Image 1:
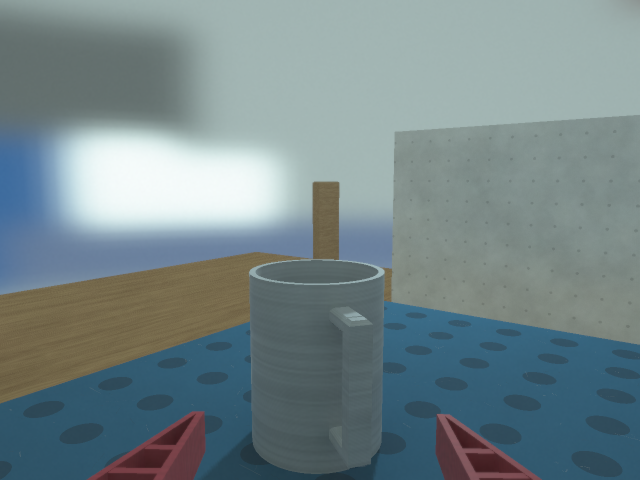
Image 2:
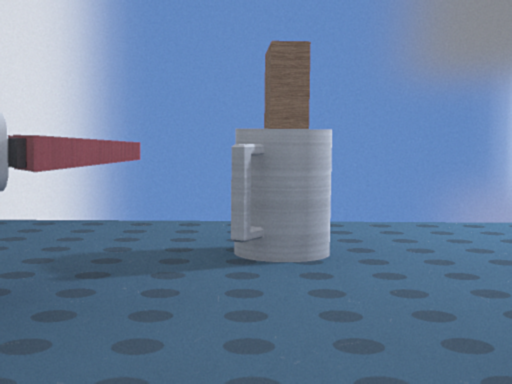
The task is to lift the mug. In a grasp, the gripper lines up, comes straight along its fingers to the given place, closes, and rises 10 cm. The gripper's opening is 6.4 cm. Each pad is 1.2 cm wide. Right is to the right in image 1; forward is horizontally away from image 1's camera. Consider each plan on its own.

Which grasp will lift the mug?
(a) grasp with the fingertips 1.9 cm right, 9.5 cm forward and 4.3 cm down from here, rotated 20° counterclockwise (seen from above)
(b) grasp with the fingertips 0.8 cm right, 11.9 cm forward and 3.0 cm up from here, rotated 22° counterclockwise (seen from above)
(a)
